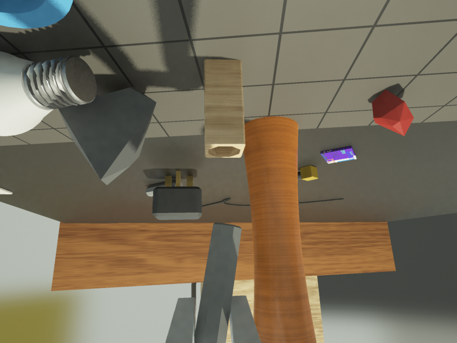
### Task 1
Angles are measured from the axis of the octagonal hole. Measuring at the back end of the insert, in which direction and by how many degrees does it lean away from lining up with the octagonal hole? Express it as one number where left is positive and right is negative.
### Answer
+10°
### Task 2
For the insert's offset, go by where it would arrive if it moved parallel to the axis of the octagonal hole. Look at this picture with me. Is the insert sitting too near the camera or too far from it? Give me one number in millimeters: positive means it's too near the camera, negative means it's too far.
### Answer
-10.6 mm
